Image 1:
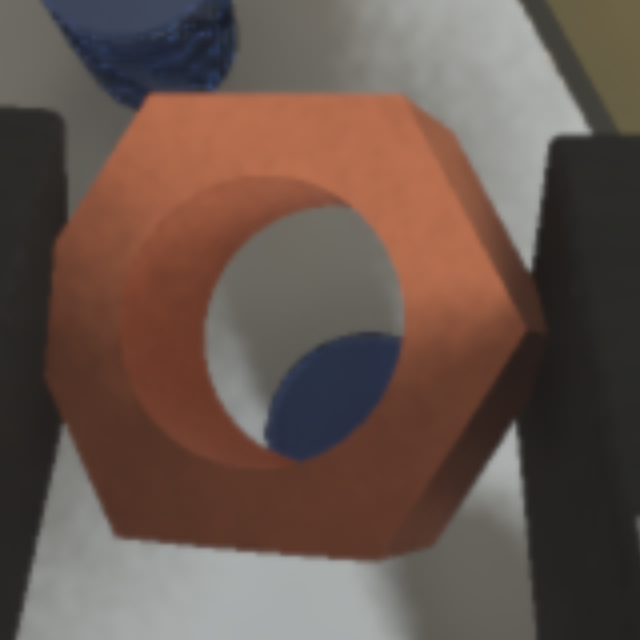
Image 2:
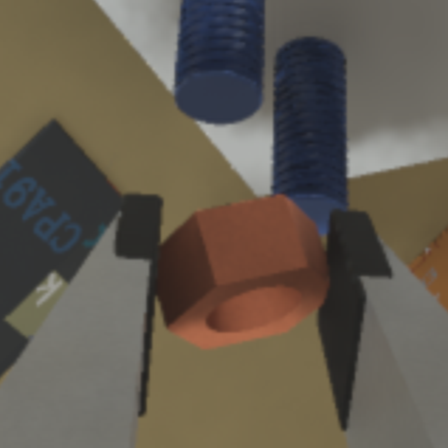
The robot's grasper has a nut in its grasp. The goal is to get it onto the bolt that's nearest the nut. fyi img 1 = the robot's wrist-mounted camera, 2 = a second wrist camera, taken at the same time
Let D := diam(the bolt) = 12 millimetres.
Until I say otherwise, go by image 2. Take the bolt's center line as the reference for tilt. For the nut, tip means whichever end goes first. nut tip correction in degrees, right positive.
17.8
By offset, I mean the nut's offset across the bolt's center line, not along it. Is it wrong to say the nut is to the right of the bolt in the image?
No
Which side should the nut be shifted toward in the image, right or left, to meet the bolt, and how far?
Left, 2.7 mm
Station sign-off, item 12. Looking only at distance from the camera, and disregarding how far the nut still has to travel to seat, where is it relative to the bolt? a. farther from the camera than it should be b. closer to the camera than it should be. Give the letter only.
a
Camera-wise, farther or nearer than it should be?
Farther
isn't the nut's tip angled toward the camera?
yes
